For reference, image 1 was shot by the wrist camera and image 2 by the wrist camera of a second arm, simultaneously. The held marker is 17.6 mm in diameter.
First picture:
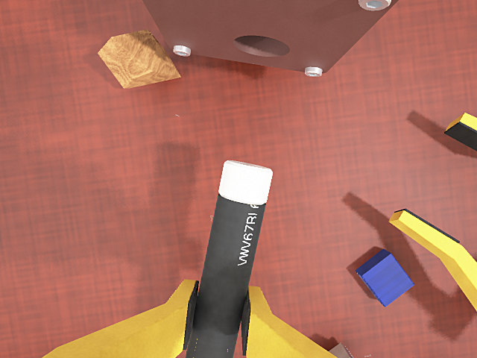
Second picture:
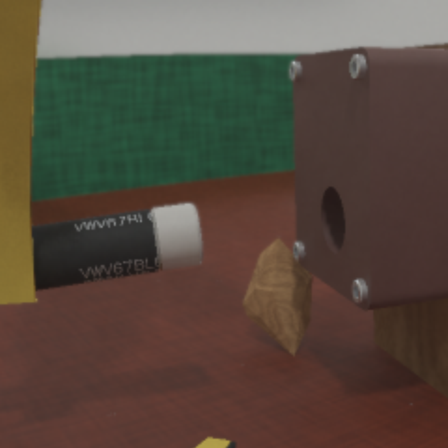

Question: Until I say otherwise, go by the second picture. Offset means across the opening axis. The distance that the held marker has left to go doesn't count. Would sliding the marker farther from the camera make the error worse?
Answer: No

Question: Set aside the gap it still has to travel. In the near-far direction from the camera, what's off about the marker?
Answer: It's too near the camera.

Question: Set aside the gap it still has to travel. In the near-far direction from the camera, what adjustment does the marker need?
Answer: Move it farther from the camera.

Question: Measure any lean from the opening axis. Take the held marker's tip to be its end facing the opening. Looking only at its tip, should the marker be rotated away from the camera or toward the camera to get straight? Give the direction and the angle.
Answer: Away from the camera, 4°

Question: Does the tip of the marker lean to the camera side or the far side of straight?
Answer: It leans to the camera side, by 4°.

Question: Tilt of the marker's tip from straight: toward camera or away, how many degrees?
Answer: Toward, 4°

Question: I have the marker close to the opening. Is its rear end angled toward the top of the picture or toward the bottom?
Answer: Bottom

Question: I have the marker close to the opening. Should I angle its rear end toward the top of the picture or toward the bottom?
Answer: Top
